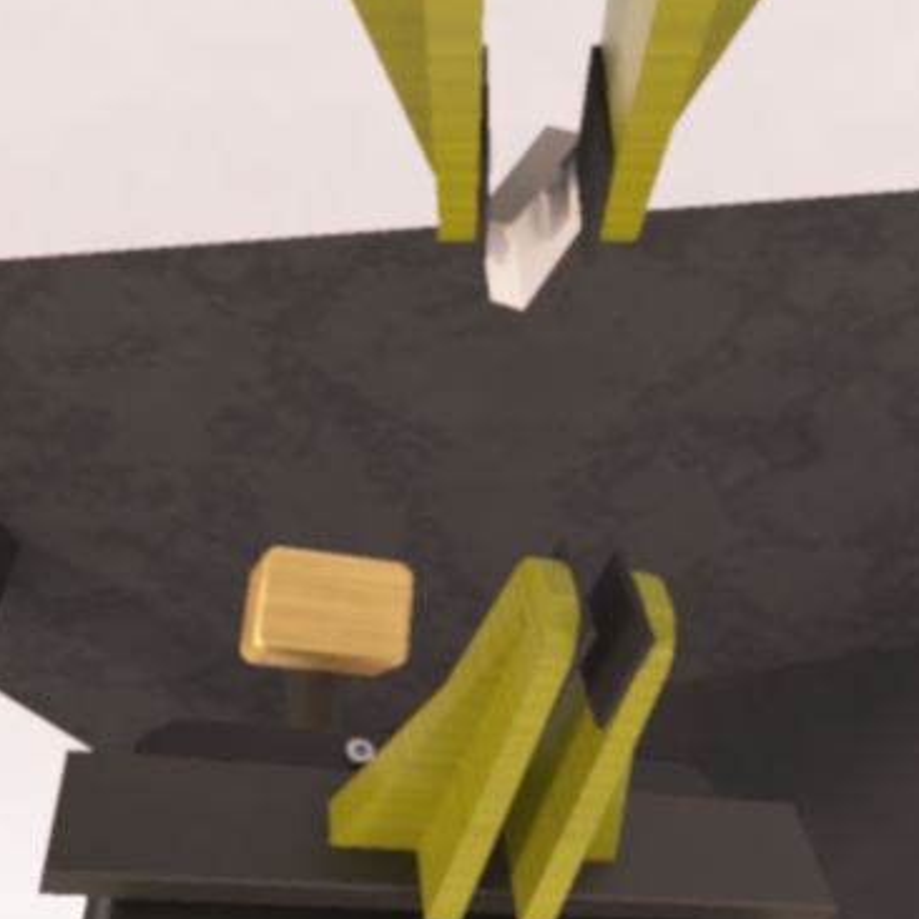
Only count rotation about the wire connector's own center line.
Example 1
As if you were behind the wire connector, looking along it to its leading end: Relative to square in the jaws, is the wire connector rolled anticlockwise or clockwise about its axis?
Clockwise
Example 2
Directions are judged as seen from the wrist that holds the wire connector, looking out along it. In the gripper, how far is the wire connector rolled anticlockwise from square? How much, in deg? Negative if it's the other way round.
-30.2
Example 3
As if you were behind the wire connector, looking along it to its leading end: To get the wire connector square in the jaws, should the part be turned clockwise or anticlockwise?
Anticlockwise
